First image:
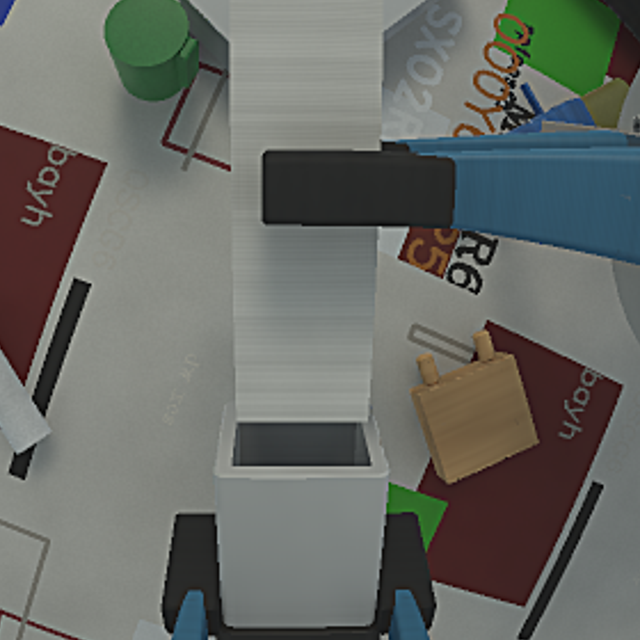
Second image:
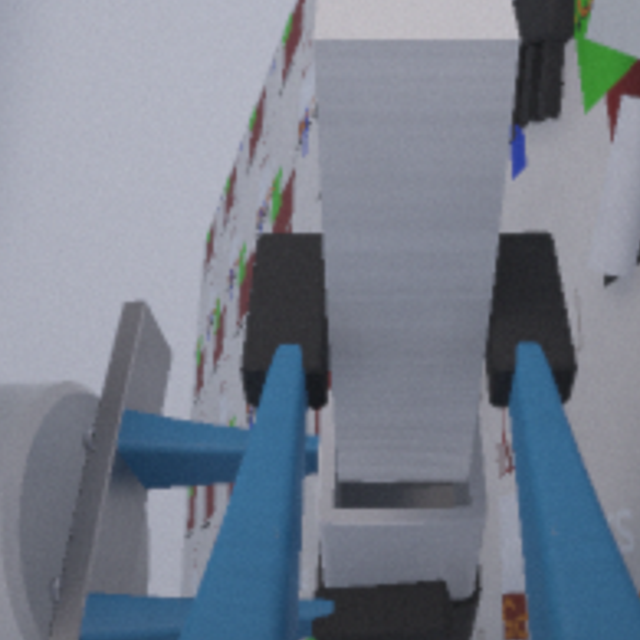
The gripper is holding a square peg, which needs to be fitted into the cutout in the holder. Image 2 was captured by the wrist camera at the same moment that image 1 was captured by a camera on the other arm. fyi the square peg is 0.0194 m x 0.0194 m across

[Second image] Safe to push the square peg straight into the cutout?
Yes. It's lined up and straight, so push it straight in.
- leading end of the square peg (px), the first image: [300, 394]
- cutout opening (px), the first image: [299, 433]
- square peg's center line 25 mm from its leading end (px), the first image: [302, 239]
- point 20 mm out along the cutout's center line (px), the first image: [301, 317]
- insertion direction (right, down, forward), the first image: [0.00, 0.92, 0.39]
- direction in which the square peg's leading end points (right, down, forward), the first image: [0.00, 0.92, 0.39]
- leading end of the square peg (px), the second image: [401, 429]
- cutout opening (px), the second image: [401, 452]
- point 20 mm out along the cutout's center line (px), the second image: [403, 381]
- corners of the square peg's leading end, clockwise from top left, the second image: [340, 380], [460, 379], [467, 480], [337, 481]
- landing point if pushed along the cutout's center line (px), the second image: [401, 452]
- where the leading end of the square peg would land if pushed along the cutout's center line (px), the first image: [299, 433]
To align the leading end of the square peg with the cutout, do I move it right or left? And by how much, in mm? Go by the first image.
0.0 mm
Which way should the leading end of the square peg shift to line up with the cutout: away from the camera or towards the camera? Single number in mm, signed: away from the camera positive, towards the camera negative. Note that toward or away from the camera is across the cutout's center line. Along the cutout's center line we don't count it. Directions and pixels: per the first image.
0.0
